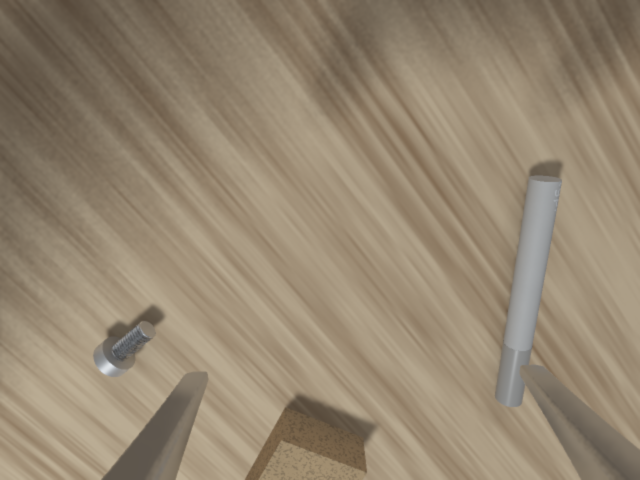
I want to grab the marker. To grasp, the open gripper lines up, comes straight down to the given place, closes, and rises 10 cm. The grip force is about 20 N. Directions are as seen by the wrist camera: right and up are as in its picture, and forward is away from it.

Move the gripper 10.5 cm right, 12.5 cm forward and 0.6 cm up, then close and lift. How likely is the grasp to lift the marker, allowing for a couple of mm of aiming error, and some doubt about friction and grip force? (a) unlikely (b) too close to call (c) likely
b

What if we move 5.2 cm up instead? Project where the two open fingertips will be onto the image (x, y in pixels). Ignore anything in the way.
[208, 204] and [519, 196]

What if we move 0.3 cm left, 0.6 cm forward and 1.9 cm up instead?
[203, 309] and [501, 302]

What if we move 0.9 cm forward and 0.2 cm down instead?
[215, 375] and [506, 369]
